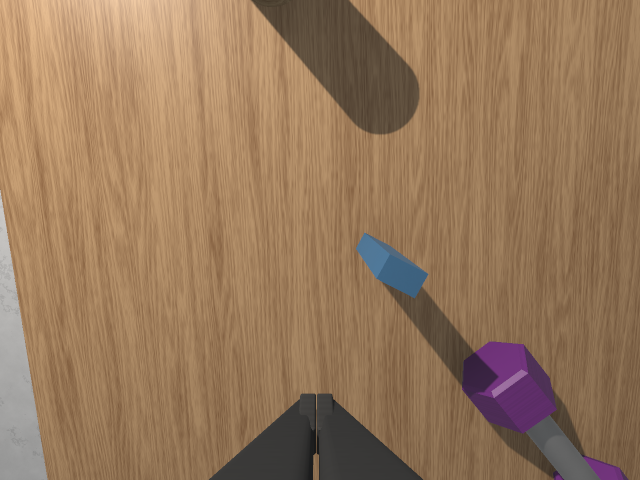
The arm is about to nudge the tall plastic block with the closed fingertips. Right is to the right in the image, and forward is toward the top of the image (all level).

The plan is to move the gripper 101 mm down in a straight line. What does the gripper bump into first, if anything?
Nothing
